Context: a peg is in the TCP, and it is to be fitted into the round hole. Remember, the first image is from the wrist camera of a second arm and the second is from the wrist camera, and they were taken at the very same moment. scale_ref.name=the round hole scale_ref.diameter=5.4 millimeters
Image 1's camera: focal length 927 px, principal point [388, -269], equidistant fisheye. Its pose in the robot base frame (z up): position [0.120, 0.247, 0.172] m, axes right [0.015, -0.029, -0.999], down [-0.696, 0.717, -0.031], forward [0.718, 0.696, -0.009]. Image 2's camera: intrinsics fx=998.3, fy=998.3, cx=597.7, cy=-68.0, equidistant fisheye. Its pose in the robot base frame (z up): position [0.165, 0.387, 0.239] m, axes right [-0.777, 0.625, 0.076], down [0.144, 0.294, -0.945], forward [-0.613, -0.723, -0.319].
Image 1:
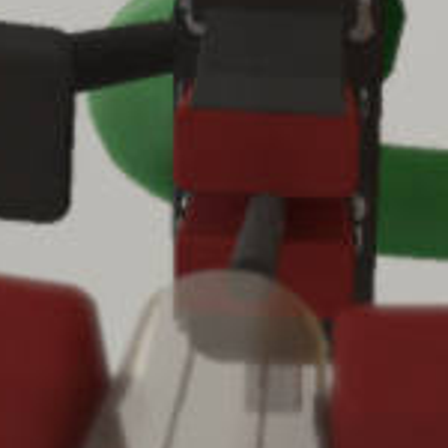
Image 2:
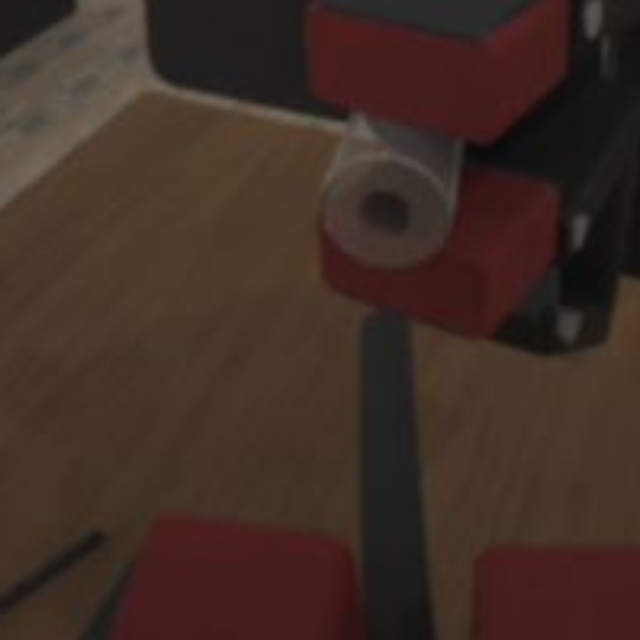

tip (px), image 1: [251, 280]
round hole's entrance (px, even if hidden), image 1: [230, 350]
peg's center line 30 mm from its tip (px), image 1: [266, 213]
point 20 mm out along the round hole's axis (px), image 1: [248, 248]
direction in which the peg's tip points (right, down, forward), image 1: [0.08, -0.31, -0.95]
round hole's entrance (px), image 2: [385, 214]
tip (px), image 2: [385, 330]
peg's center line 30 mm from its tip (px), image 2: [398, 623]
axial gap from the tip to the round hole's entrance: 18.0 mm
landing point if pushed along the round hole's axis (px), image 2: [408, 219]
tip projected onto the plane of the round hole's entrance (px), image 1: [236, 378]

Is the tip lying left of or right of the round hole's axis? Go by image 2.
right

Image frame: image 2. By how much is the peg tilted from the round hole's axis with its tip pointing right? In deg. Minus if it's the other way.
-7.7

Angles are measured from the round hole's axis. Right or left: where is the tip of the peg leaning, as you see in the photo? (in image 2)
left

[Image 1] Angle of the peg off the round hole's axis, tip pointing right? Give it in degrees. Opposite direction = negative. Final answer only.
-1.2

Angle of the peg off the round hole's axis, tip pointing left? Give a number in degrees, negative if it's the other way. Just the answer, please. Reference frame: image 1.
+1.2
